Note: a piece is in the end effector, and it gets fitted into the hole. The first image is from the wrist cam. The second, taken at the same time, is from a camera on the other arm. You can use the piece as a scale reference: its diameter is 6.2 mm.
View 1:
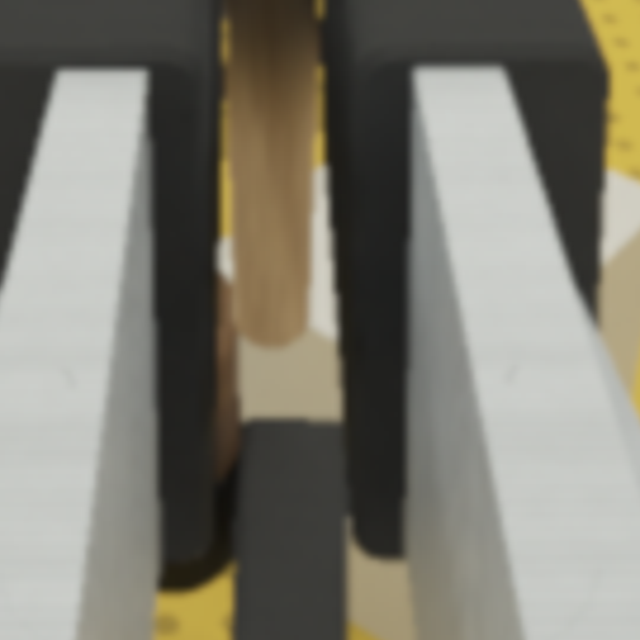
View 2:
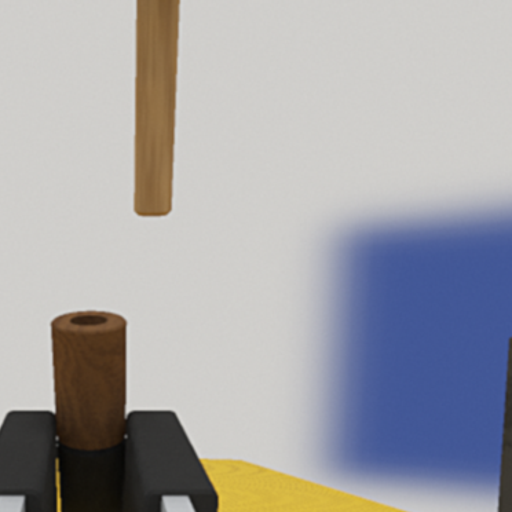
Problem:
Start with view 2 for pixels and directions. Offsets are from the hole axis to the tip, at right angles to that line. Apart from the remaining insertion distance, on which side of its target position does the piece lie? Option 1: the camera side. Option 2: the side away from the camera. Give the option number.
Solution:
1

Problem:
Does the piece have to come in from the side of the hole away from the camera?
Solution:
No

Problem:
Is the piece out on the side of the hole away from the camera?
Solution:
No

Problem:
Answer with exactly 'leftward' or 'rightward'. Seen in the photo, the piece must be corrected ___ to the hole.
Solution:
leftward
